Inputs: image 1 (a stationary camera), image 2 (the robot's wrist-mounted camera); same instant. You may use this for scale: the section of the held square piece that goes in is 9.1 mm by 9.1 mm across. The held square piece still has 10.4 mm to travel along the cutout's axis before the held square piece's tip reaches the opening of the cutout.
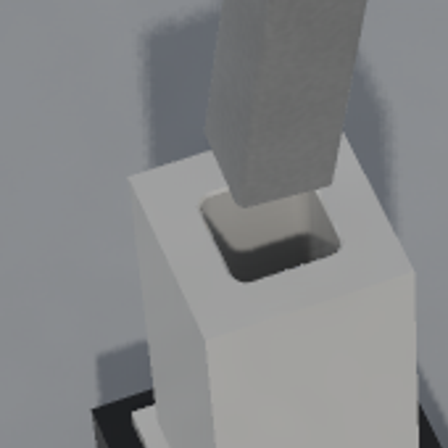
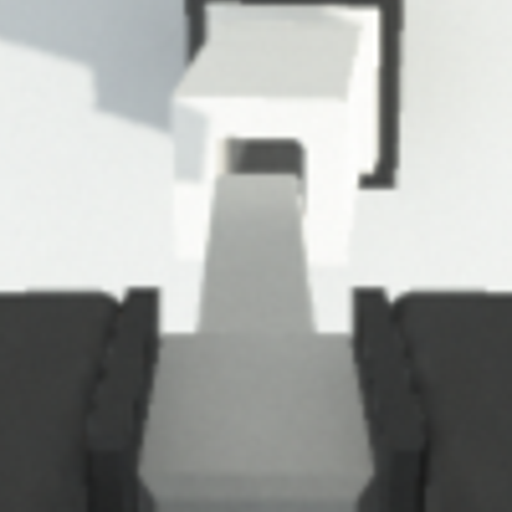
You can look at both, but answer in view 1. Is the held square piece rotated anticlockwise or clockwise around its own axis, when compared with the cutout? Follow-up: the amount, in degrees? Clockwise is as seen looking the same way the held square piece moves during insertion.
0.0 degrees

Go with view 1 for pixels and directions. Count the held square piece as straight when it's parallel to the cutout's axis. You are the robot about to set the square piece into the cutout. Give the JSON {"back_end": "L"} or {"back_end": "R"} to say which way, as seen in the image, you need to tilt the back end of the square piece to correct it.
{"back_end": "L"}

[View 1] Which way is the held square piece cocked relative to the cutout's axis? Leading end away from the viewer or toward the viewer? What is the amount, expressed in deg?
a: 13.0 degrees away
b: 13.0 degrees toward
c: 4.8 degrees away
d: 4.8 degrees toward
c

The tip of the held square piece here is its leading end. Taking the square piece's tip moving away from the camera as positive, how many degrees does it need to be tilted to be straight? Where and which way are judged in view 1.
-4.8°

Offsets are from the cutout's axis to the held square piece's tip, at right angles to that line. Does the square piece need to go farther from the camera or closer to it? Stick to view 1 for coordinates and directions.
Farther from the camera, by 0.9 mm.

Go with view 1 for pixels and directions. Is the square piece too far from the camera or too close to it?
Too close to the camera, by 0.9 mm.

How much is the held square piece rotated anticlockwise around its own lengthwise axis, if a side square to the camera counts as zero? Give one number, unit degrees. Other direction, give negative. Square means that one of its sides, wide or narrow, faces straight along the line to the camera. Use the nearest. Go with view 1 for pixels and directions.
28.6

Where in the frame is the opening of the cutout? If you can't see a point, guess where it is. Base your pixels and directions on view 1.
[270, 223]

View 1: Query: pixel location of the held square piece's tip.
[268, 157]

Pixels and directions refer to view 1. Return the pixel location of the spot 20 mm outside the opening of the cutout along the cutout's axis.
[259, 79]

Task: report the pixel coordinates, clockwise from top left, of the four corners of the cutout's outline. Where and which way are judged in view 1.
[195, 199], [303, 164], [345, 248], [236, 284]

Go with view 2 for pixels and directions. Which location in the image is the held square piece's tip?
[255, 214]

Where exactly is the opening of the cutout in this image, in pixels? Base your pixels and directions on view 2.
[259, 181]

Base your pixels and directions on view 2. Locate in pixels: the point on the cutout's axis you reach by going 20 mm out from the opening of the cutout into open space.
[235, 247]

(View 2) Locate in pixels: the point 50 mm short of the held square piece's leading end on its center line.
[255, 395]

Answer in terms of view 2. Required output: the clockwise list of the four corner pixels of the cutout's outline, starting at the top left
[213, 137], [304, 139], [304, 225], [215, 221]

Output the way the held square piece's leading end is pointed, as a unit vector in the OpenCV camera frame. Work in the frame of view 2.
[0.00, -0.40, 0.92]

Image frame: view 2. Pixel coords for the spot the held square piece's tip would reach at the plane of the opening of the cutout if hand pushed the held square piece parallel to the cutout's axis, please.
[266, 181]

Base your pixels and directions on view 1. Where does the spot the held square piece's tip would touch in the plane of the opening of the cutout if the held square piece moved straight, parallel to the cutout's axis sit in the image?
[273, 231]
